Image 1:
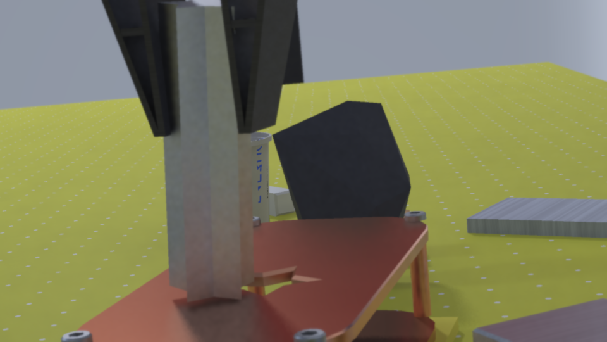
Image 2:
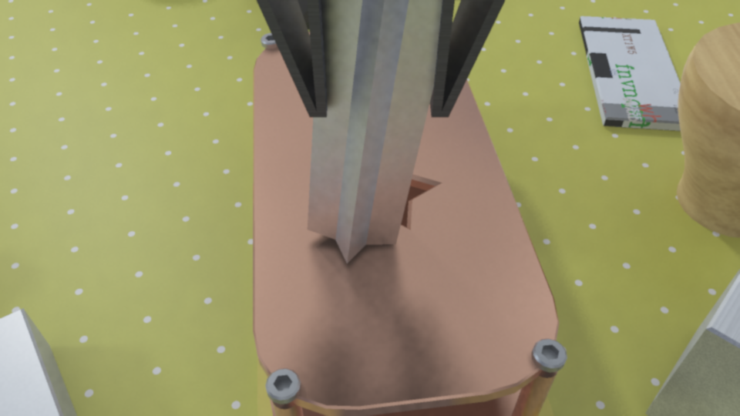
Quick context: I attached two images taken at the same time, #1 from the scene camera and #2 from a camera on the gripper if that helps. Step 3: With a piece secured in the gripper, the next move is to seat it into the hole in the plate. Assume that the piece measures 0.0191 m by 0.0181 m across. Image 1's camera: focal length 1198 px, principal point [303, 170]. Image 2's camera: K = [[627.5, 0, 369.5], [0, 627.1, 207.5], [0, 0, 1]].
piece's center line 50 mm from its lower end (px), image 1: [205, 65]
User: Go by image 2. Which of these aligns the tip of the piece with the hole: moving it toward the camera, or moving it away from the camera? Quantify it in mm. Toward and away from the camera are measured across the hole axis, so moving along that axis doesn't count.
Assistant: away, 13 mm
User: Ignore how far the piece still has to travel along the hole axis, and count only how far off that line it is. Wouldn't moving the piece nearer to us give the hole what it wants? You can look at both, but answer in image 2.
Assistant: No
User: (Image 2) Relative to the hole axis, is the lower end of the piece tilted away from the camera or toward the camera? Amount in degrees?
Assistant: away, 4 degrees
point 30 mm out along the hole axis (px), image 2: [384, 79]
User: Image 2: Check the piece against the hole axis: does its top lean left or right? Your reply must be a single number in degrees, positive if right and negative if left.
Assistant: 6
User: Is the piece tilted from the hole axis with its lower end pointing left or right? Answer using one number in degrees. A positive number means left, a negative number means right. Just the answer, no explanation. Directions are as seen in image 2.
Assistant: 6
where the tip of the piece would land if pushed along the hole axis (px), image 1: [213, 295]
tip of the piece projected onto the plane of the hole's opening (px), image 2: [353, 230]
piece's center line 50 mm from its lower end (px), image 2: [382, 26]
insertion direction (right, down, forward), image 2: [0.00, 0.68, 0.73]
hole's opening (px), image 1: [263, 280]
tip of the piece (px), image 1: [212, 288]
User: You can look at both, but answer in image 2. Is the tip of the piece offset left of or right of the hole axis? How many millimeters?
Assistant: left, 6 mm
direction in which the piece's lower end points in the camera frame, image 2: [-0.11, 0.63, 0.77]
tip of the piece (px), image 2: [353, 225]
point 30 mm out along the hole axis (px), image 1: [250, 152]
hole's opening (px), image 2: [381, 188]
